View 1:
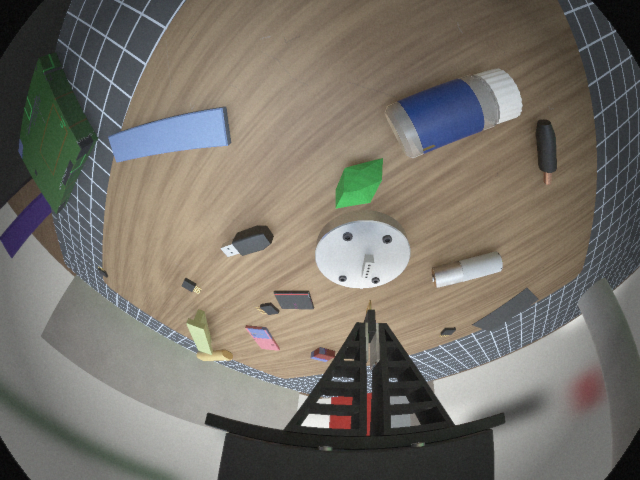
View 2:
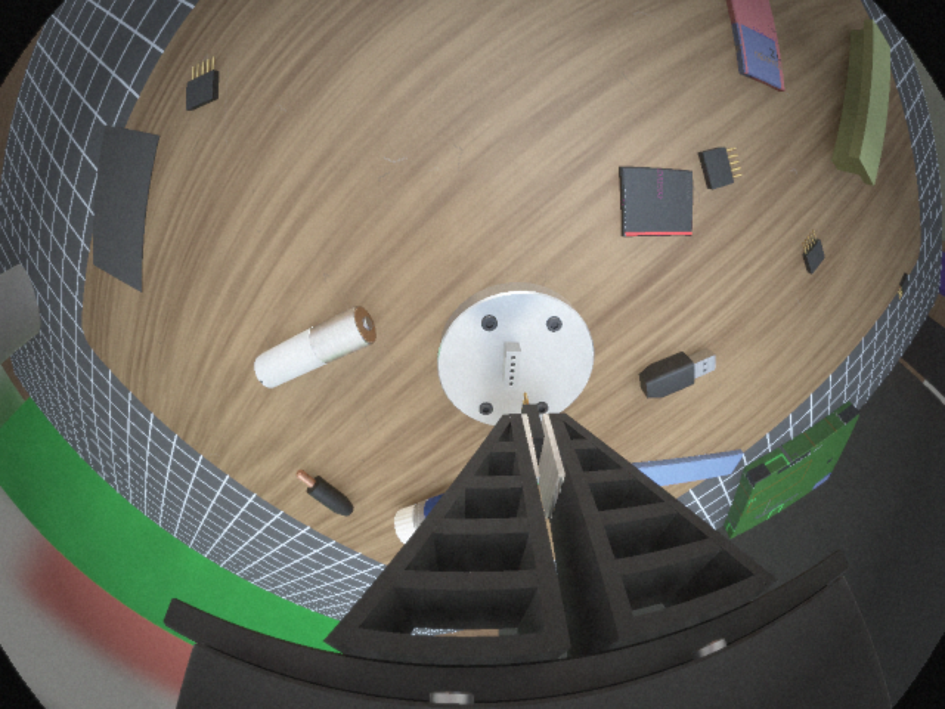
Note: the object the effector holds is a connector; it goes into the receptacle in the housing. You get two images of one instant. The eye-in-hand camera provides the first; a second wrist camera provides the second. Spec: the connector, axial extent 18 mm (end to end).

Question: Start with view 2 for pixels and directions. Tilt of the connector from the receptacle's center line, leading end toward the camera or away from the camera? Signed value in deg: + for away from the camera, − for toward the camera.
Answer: 0
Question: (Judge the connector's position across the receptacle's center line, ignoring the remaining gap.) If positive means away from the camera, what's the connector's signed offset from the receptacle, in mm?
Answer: -1.8 mm
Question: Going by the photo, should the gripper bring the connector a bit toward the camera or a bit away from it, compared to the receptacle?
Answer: A bit away from the camera, 1.8 mm.
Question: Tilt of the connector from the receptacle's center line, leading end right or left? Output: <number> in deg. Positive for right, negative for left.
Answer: 0
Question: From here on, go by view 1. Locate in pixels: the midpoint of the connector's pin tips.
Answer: (368, 305)
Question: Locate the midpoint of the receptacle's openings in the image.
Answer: (367, 271)
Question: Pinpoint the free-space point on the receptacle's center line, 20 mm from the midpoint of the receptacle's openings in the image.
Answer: (369, 301)
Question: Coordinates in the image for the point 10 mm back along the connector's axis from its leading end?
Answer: (369, 322)
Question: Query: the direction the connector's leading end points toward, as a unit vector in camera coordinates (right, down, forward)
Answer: [0.09, -0.69, 0.72]
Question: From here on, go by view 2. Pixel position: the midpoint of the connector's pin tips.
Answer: (523, 408)
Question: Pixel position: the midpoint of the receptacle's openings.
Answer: (512, 371)
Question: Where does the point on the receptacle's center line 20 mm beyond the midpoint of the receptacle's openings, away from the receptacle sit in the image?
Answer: (520, 410)
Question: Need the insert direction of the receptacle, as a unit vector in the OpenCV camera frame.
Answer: [0.00, -0.53, 0.85]
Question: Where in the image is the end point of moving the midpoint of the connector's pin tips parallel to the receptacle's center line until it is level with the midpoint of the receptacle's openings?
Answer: (514, 366)
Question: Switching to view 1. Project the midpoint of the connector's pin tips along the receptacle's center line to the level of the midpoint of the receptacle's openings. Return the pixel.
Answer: (366, 273)
